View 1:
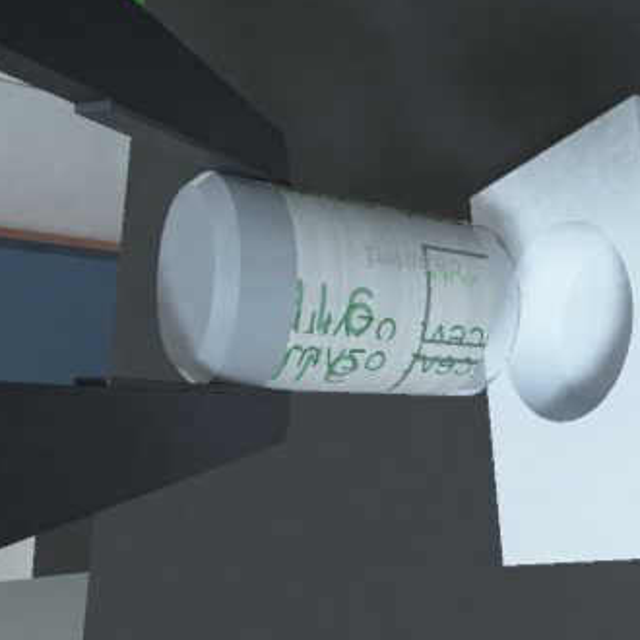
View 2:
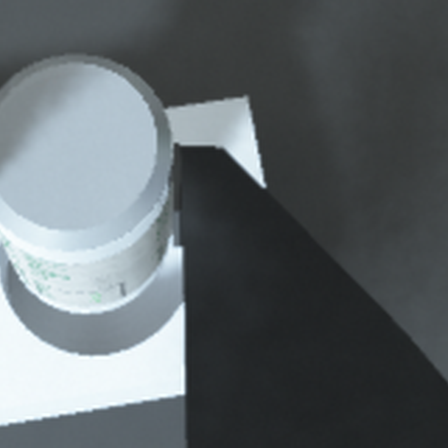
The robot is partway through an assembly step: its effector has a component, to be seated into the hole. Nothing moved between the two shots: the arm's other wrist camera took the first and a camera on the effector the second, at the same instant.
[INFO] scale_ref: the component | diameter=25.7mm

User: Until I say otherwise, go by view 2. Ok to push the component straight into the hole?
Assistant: Yes. It's lined up and straight, so guide it straight in.
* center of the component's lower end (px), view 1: (477, 312)
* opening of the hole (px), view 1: (561, 322)
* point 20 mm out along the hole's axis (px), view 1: (461, 311)
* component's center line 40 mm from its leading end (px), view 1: (203, 280)
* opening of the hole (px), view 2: (96, 249)
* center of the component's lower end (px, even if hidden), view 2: (90, 228)
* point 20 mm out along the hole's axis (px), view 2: (89, 218)
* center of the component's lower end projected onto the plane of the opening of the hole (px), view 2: (96, 256)
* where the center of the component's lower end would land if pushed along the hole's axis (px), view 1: (565, 321)
